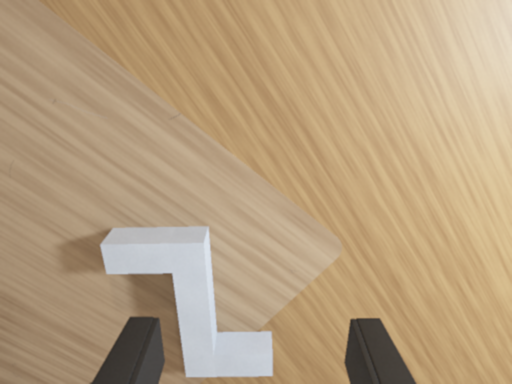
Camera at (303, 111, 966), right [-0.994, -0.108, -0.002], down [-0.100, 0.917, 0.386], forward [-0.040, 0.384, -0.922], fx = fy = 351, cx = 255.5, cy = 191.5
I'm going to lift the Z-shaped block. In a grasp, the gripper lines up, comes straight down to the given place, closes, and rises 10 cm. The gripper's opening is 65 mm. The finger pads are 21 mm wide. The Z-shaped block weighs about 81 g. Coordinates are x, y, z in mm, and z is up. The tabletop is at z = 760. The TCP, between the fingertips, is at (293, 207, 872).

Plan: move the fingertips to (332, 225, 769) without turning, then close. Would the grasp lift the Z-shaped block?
No.

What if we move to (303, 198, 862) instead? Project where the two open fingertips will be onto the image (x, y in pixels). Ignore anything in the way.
(142, 298) and (319, 299)

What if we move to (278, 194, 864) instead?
(208, 299) and (388, 300)

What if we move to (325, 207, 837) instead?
(109, 272) and (257, 273)

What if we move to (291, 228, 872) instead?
(167, 382) and (340, 383)

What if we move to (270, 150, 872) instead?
(241, 201) and (462, 202)

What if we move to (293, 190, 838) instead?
(182, 247) and (336, 248)

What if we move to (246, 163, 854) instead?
(308, 218) and (490, 219)
